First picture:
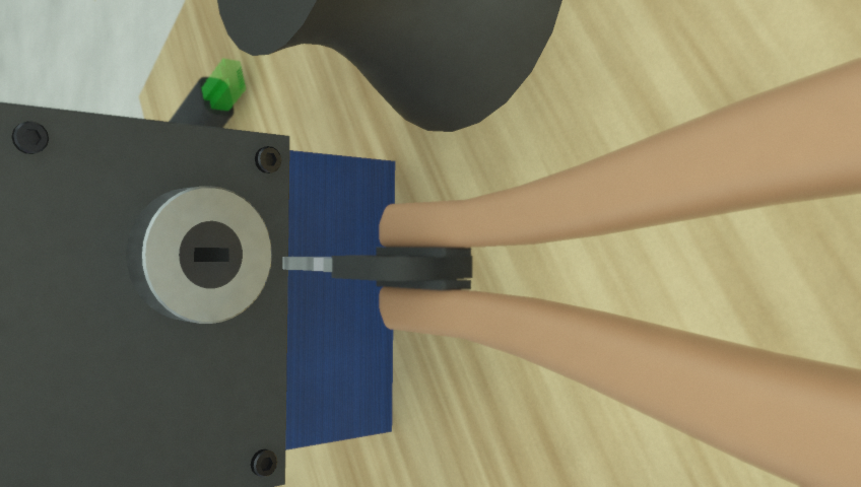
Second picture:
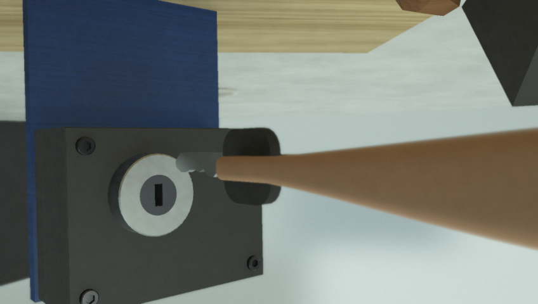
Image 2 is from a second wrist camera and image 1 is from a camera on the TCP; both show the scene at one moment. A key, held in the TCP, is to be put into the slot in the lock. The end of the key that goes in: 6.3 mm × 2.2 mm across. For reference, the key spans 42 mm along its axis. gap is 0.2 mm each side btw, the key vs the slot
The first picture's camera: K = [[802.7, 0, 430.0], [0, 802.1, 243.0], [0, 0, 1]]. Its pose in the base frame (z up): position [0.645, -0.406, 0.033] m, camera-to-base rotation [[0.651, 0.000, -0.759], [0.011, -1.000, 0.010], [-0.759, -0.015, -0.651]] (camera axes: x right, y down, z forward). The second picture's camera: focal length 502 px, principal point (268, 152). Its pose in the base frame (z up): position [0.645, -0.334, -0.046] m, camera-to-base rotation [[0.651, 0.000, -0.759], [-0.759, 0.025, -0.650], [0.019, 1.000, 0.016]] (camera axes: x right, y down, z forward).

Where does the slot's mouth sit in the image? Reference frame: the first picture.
(211, 254)

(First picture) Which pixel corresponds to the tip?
(287, 262)

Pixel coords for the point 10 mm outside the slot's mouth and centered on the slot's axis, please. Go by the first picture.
(237, 255)

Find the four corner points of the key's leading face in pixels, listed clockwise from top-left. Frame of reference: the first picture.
(282, 256), (292, 256), (292, 268), (282, 268)

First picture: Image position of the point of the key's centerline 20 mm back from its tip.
(351, 264)

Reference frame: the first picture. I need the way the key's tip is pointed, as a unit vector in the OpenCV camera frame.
[-0.65, 0.00, 0.76]

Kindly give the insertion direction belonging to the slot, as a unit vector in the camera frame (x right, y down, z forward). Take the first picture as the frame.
[-0.65, 0.00, 0.76]

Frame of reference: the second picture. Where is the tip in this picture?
(179, 163)

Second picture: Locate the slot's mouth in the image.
(158, 195)

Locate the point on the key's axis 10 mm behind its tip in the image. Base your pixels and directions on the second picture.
(198, 164)

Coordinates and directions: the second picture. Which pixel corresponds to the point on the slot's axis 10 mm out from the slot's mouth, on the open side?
(175, 197)

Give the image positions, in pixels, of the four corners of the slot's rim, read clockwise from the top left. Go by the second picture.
(154, 184), (162, 183), (162, 205), (155, 206)

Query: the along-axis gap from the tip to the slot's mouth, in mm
10.3

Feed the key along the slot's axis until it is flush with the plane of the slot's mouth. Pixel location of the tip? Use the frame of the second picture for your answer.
(161, 162)

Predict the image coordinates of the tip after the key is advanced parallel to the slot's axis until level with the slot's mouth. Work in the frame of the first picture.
(259, 261)

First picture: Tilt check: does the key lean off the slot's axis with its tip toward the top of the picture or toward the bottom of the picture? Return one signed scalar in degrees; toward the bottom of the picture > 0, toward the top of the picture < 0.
0

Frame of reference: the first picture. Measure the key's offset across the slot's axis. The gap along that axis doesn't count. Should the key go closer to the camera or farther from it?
Closer

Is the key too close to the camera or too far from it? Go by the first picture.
Too far

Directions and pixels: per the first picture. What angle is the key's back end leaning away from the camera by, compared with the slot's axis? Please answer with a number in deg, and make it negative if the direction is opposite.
0

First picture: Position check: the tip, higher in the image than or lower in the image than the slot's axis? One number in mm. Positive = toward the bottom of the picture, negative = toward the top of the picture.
1.0

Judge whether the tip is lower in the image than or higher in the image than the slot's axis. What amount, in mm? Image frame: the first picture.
1.0 mm lower
